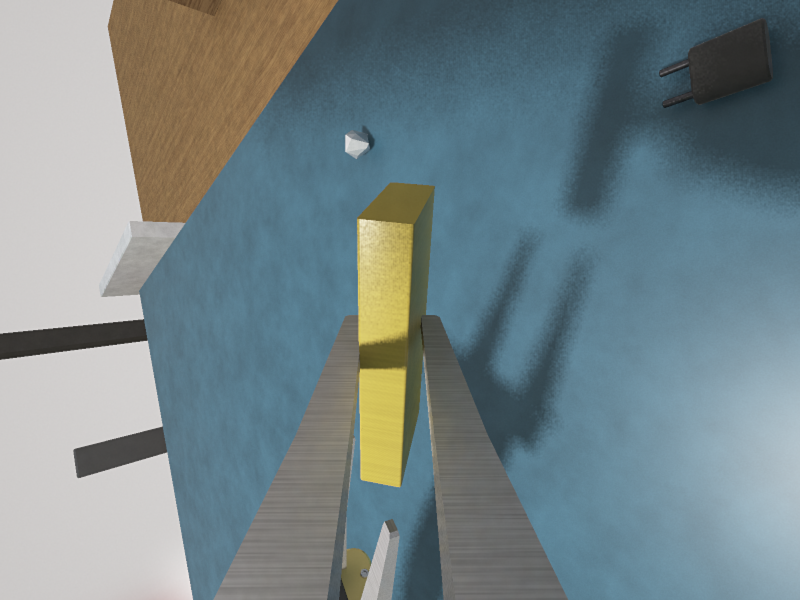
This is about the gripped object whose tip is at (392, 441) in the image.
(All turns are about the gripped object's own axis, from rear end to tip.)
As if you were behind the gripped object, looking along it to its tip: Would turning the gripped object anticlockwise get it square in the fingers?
yes

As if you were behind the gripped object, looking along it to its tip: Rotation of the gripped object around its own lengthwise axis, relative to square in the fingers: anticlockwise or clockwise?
clockwise

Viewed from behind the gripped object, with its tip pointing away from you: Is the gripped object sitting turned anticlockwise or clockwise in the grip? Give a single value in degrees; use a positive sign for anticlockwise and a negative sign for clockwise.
-12.3

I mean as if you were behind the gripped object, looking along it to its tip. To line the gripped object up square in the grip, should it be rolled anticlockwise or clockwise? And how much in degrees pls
12.3° anticlockwise
